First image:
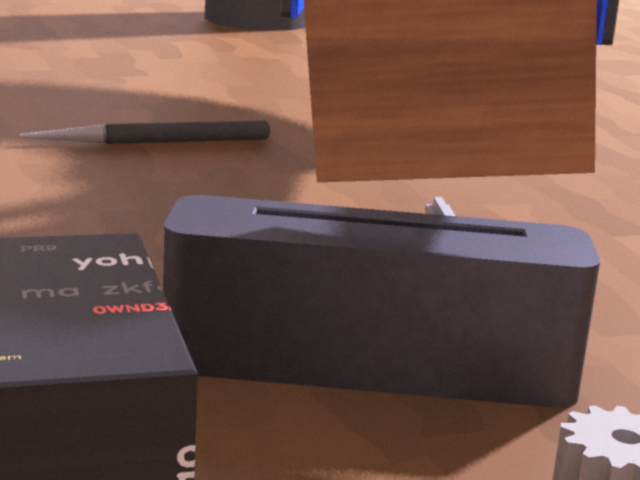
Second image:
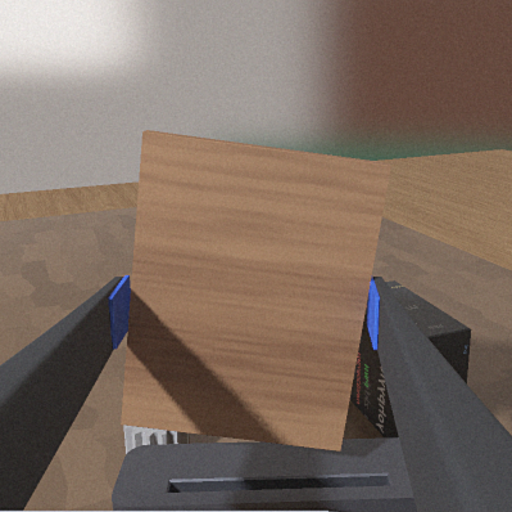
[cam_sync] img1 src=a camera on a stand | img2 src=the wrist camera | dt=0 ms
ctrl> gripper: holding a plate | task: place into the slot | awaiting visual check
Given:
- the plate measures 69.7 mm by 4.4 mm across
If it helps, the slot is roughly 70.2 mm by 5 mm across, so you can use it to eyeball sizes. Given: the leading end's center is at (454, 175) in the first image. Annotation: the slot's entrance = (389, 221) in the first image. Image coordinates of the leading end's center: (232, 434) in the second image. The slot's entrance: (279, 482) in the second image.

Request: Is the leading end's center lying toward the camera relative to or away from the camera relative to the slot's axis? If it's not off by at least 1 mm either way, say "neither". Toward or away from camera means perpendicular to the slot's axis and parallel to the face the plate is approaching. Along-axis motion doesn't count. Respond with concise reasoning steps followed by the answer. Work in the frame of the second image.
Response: The second image: leading end at (232, 434), slot at (279, 482)
The first image: leading end at (454, 175), slot at (389, 221)
Let g be the gap along the axis, d the offset away from the second image's camera, and s the offset to the right in the second image
s ≈ -14.9 mm
In the second image it looks 14.5 mm out along the axis: 0.79 g + 0.62 d + 0.03 s = 14.5
In the first image it looks 13.1 mm out along the axis: 0.94 g - 0.33 d - 0.02 s = 13.1
Solving: g = 15.3 mm, d = 4.7 mm
Final answer: away

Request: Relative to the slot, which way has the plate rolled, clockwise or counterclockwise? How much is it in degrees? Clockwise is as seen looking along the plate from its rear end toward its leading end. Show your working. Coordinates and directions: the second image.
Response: Across its leading end, its midline runs from (122, 421) to (339, 447)
Matched to the slot, that would run from (121, 424) to (339, 444)
So it's rolled about 3° clockwise
Final answer: clockwise, 3 degrees

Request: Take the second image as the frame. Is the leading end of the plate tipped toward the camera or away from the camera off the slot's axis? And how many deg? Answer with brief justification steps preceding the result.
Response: If it were straight, the plate would be seen about 56° from end-on
It's seen about 56° from end-on
Its rear end leans 56 - 56 = 0°
Final answer: 0 degrees

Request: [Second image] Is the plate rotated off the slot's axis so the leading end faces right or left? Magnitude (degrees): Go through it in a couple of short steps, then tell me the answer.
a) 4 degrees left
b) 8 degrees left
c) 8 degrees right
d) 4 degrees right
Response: Leading end at (232, 434)
50 mm back along its center line: (250, 287)
If it were straight, that would be at (227, 287)
The difference has a component of 23.1 px right
At about 3.37 px/mm, that's 23.1 / 3.37 = 6.9 mm
Its rear end leans asin(6.9 / 50) = 8° that way, so its leading end points left
Final answer: b
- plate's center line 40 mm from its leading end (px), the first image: (448, 17)
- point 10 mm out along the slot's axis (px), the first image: (392, 185)
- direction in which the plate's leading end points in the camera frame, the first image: [0.07, 0.94, 0.35]
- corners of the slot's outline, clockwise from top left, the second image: (170, 480), (387, 474), (390, 484), (168, 491)
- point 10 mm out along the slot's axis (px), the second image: (279, 455)
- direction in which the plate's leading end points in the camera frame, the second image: [-0.14, 0.96, 0.25]
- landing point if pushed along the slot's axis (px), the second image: (233, 475)
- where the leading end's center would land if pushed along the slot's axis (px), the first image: (447, 231)

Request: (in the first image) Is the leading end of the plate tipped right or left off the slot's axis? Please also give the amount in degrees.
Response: right, 8 degrees
